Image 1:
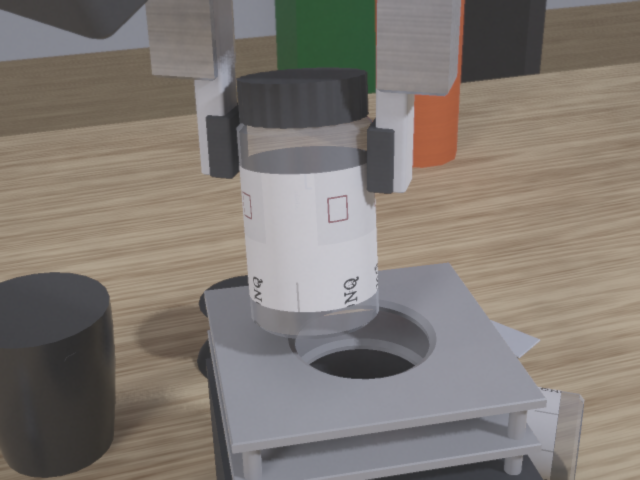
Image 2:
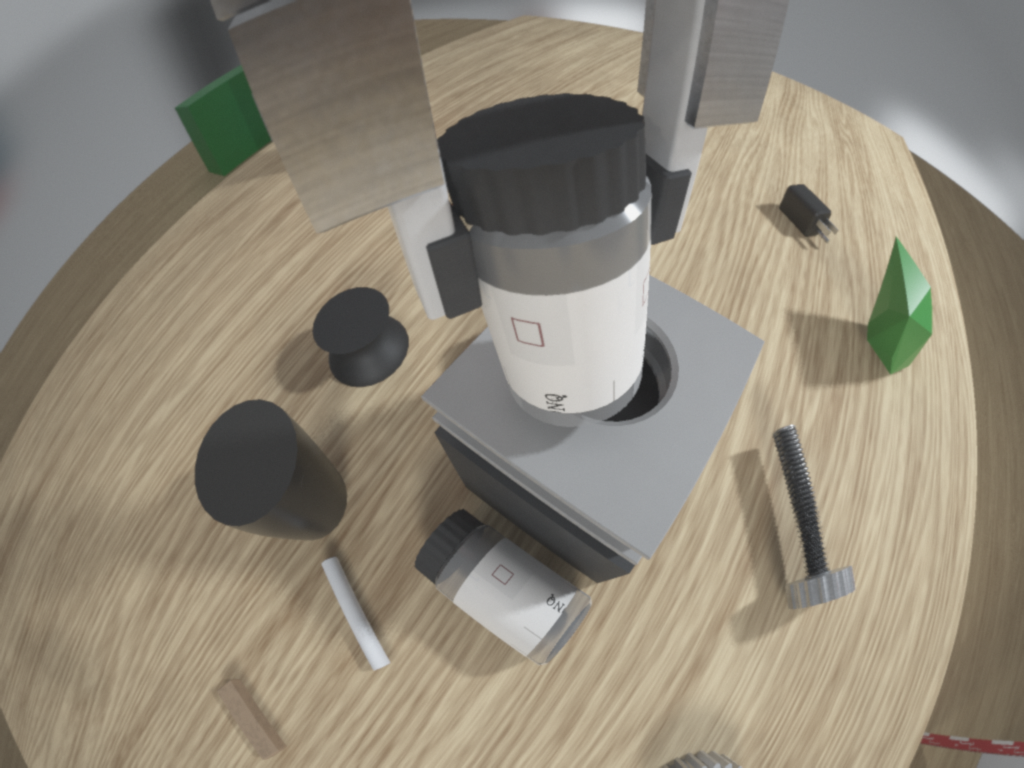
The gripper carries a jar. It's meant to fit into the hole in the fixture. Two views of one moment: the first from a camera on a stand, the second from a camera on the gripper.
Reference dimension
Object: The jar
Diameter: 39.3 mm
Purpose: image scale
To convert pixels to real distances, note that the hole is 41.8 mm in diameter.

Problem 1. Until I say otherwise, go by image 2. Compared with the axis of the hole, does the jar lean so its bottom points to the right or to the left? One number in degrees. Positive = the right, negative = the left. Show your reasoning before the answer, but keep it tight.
Bottom at (574, 371)
50 mm back along its center line: (555, 228)
If it were straight, that would be at (590, 242)
The difference has a component of 39.0 px to the left
At about 4.91 px/mm, that's 39.0 / 4.91 = 7.9 mm
Its upper end leans asin(7.9 / 50) = 9° that way, so its bottom points to the right
=> +9
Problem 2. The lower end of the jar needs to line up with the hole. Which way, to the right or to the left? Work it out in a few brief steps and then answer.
Bottom at (574, 371), hole at (609, 359)
Gap along the axis ≈ 6.0 mm
Pushed straight in, it lands at (573, 381)
Its miss has a component of 31.4 px to the left
Scale that way ≈ 3.2 px/mm
Offset = 31.4 / 3.2 = 9.8 mm
=> right
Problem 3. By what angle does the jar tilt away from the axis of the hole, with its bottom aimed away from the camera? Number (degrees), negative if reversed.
-4
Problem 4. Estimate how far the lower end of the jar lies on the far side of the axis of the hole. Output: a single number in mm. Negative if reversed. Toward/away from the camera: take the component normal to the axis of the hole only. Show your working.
Image 2: bottom at (574, 371), hole at (609, 359)
Image 1: bottom at (315, 316), hole at (362, 335)
Let g be the gap along the axis, d the offset away from image 2's camera, and s the offset to the right in image 2
s ≈ -9.8 mm
In image 2 it looks -6.0 mm out along the axis: 0.55 g + 0.83 d + 0.05 s = -6.0
In image 1 it looks 5.9 mm out along the axis: 0.84 g + 0.32 d - 0.43 s = 5.9
Solving: g = 6.1 mm, d = -10.7 mm
=> -10.7
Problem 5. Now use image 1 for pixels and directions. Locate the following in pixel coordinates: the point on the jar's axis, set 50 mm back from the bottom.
(306, 157)
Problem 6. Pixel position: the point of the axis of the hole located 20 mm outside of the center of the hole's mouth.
(362, 279)
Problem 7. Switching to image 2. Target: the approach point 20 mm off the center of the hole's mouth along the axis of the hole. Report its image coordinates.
(619, 321)
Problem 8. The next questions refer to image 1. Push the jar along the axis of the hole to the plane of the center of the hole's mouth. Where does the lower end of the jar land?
(315, 332)
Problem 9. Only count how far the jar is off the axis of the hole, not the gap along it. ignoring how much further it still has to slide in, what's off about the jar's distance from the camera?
it's too far
